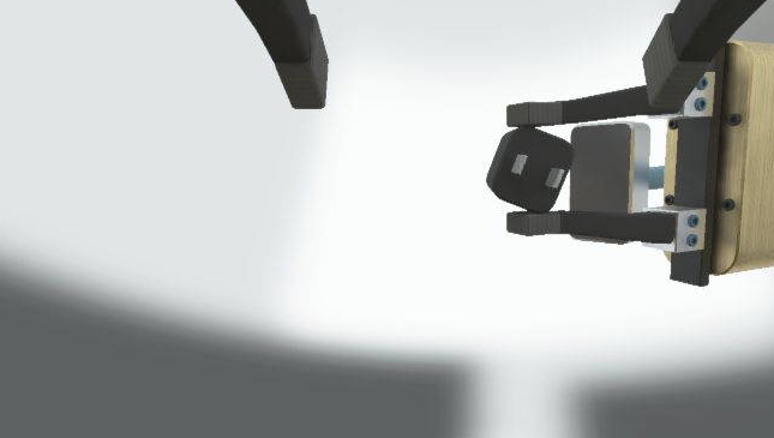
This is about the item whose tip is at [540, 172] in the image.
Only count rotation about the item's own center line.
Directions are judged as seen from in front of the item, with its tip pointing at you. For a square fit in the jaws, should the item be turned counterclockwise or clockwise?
Counterclockwise
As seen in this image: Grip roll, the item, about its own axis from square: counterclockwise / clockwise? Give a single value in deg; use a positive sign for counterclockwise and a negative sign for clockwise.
-22.2
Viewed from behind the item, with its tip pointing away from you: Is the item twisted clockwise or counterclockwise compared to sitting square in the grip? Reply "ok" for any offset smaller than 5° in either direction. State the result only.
Counterclockwise
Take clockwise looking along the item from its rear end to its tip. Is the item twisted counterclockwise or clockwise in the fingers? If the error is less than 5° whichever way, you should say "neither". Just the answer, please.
Counterclockwise
